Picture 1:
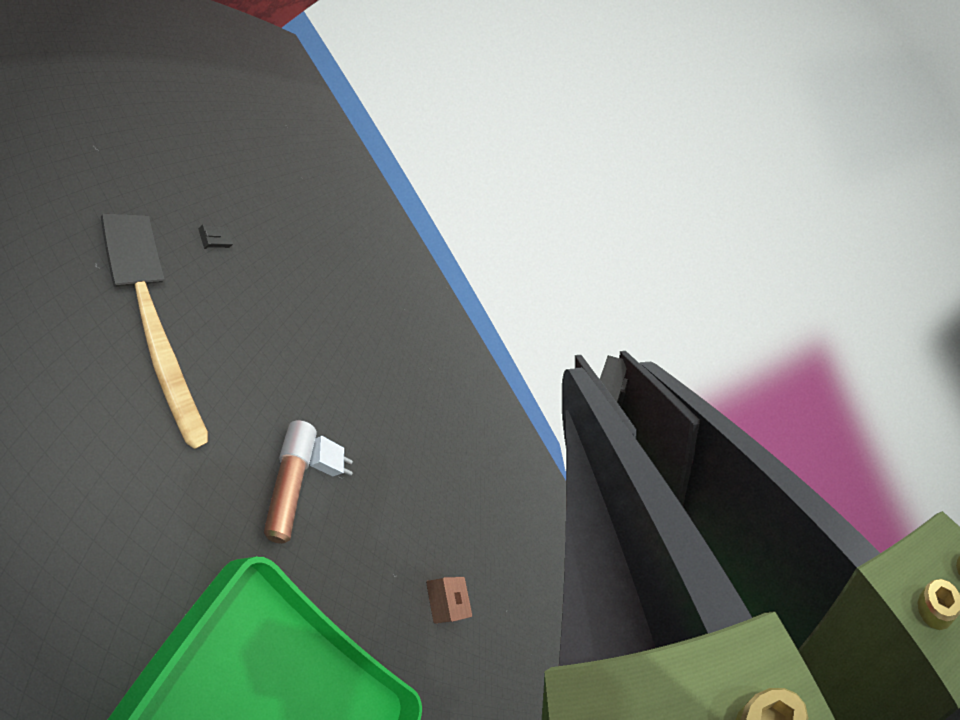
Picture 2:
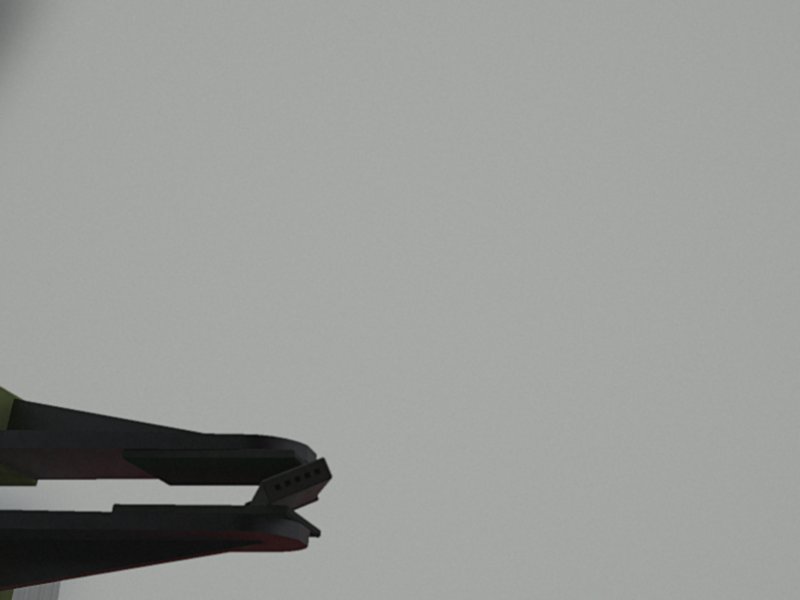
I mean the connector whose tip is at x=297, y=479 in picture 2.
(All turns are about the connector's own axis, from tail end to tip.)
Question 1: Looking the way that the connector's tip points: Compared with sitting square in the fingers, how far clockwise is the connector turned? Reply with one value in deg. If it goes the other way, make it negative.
28
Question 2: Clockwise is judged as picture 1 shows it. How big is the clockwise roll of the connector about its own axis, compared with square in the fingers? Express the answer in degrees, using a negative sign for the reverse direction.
28
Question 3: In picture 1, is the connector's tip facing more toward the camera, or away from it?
Away
